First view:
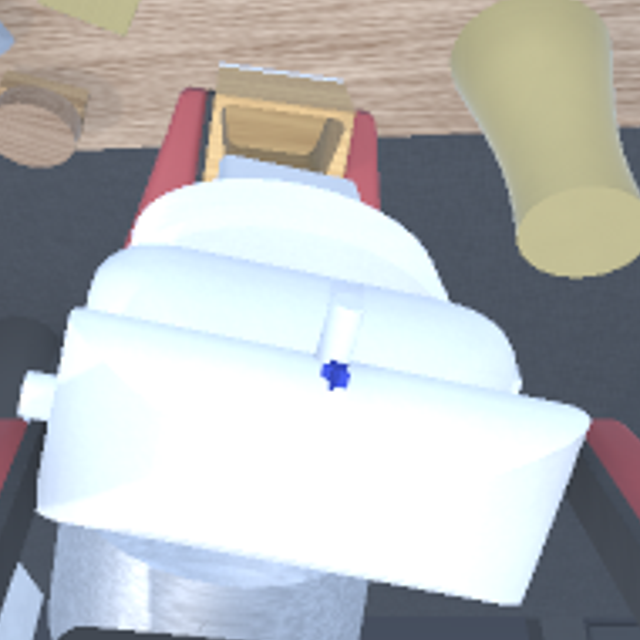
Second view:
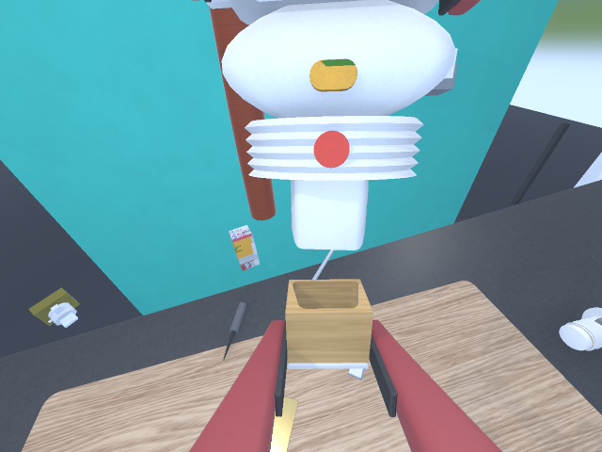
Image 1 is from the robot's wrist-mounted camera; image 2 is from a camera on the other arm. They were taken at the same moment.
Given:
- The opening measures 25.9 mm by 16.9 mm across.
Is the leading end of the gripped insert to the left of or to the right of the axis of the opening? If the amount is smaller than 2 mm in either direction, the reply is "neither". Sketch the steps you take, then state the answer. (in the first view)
Tip at (279, 205), opening at (278, 149)
Gap along the axis ≈ 22.7 mm
Pushed straight in, it lands at (275, 160)
Its miss has a component of 3.4 px left
Scale that way ≈ 4.78 px/mm
Offset = 3.4 / 4.78 = 0.7 mm
Final answer: neither

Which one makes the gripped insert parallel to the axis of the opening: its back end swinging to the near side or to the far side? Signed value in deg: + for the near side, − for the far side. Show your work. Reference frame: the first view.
If it were straight, the gripped insert would be seen about 25° from end-on
It's seen about 24° from end-on
Its back end leans 25 - 24 = 1° to the near side, so its tip points to the far side
Final answer: -1

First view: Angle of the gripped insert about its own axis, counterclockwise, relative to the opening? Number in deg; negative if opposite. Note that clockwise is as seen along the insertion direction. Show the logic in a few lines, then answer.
Across its tip, its midline runs from (216, 192) to (342, 218)
Matched to the opening, that would run from (215, 197) to (343, 214)
So it's rolled about 5° clockwise
Final answer: -5

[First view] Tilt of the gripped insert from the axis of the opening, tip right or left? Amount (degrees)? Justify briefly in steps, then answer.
Tip at (279, 205)
50 mm back along its center line: (296, 366)
If it were straight, that would be at (293, 368)
The difference has a component of 3.7 px right
At about 7.75 px/mm, that's 3.7 / 7.75 = 0.5 mm
Its back end leans asin(0.5 / 50) = 1° that way, so its tip points left
Final answer: 1° left

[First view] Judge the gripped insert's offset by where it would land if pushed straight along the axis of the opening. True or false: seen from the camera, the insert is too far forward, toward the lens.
False
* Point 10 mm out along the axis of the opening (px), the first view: (280, 167)
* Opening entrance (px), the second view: (326, 293)
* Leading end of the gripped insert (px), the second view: (327, 239)
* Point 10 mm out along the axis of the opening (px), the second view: (327, 269)
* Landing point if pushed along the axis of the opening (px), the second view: (326, 297)
